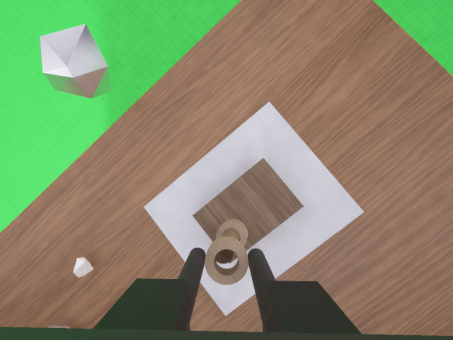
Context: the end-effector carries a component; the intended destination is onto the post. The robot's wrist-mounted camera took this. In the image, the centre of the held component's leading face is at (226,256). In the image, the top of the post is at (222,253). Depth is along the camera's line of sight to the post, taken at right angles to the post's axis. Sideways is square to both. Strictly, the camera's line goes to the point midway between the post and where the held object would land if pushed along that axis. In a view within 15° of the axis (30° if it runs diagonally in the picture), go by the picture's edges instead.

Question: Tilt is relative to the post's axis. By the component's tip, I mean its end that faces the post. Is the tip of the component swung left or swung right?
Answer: It's swung left.
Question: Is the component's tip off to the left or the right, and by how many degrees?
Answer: The left, 5°
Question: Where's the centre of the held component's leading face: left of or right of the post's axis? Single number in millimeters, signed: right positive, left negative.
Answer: 3.2
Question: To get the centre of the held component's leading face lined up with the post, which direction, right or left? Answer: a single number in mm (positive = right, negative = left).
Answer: -3.2
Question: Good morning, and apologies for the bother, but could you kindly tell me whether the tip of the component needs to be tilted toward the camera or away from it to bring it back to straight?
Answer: Toward
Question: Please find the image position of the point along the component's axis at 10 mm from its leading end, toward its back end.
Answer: (226,260)
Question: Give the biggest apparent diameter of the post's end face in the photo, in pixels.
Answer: 22
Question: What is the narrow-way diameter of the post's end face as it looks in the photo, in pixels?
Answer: 21
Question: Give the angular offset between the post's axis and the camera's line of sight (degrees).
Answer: 17
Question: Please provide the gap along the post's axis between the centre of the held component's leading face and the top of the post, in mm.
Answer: 3.2
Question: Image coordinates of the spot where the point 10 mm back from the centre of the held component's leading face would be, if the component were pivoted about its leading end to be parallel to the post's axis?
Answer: (224,261)
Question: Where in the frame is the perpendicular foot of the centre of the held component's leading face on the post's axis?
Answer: (221,254)
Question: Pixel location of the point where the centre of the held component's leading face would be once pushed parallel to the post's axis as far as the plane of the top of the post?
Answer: (227,255)
